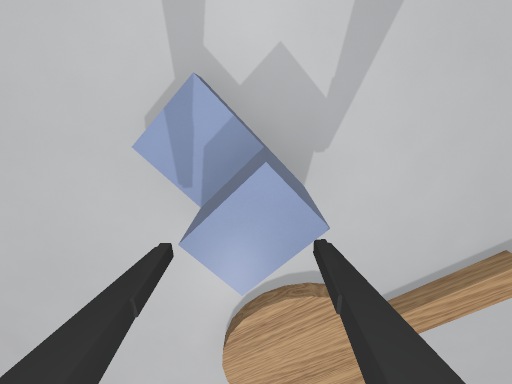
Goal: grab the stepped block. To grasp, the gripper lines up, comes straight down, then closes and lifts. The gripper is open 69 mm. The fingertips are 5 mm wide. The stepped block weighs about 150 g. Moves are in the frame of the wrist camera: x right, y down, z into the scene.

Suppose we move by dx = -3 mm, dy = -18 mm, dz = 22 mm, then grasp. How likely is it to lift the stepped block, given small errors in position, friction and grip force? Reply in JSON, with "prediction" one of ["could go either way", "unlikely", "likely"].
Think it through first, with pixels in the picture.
Open fingertips: [182, 209] and [298, 205]
Their height above the table: 19 mm
Way in: a finger hits the stepped block at [315, 232].
Answer: {"prediction": "unlikely"}
